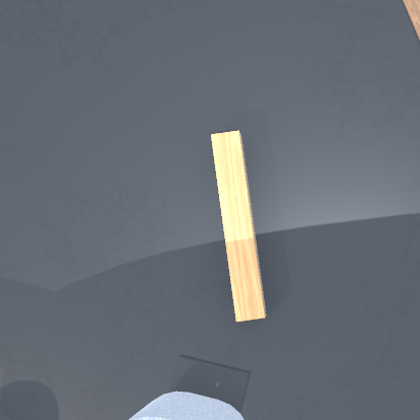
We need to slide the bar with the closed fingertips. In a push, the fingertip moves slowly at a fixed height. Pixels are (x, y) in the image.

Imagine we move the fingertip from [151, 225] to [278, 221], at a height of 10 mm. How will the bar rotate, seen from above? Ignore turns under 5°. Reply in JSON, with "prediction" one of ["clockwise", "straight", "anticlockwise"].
{"prediction": "clockwise"}
